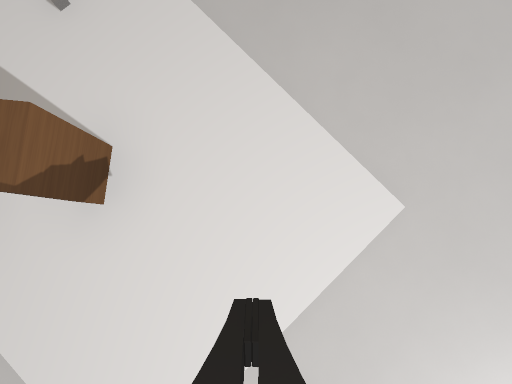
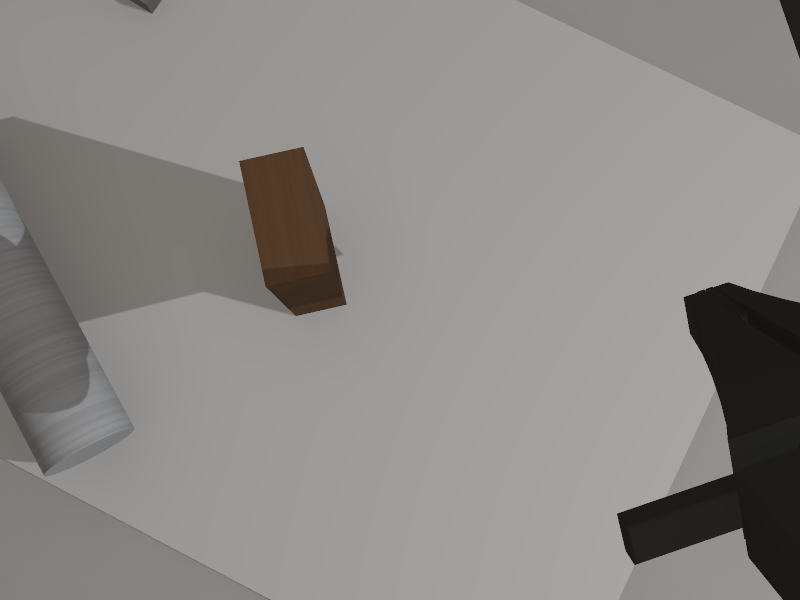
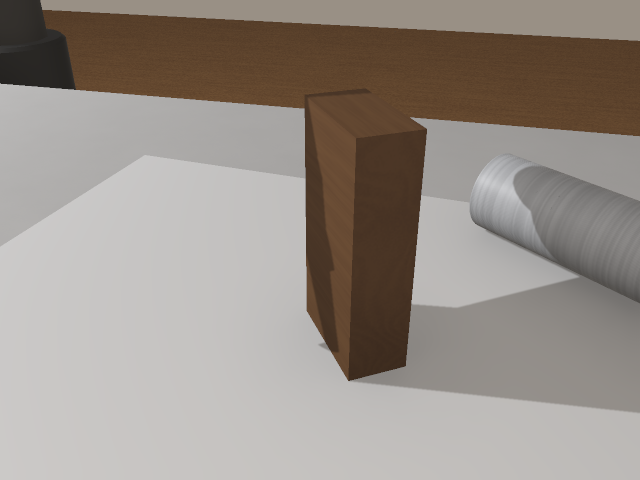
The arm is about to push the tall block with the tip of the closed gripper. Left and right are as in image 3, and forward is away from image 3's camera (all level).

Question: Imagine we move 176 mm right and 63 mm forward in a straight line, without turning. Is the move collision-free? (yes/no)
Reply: yes
